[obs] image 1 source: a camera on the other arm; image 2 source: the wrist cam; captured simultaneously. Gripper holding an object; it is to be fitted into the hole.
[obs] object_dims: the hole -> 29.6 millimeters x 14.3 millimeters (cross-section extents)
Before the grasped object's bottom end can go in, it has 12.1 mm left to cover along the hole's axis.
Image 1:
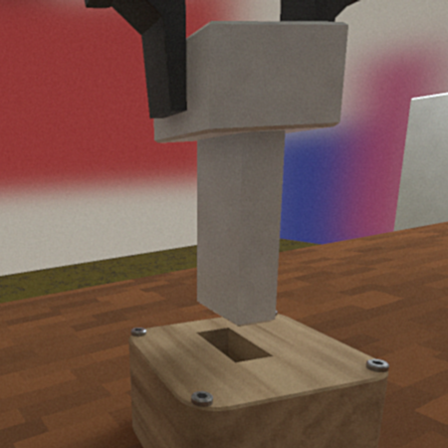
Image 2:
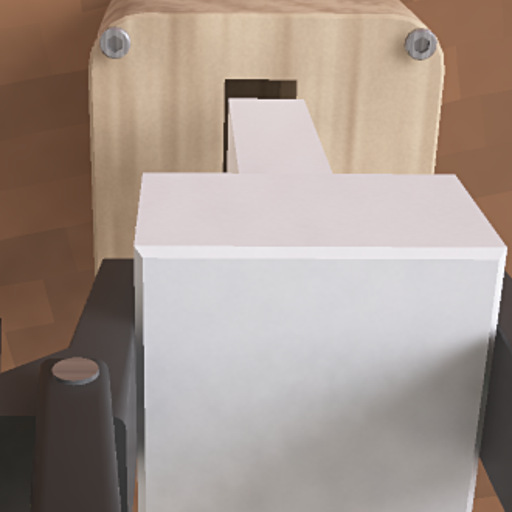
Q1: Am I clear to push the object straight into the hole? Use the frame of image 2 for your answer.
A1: Yes. It's lined up and straight, so guide it straight in.

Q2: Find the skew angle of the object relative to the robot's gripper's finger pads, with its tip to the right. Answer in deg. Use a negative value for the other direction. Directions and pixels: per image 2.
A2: 0
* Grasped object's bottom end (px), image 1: (233, 312)
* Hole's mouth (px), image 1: (231, 343)
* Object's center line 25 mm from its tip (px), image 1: (234, 243)
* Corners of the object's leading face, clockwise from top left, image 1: (201, 304), (228, 300), (269, 321), (238, 326)
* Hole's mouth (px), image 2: (258, 151)
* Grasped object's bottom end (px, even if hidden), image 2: (263, 171)
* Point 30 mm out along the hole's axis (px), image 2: (269, 204)
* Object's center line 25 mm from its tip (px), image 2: (272, 219)
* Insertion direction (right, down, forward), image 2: [0.00, -0.39, 0.92]
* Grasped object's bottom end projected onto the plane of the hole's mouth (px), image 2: (259, 152)
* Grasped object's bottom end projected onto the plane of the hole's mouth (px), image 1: (232, 343)

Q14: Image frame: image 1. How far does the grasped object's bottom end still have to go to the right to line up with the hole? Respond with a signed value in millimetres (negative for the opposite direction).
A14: -0.2
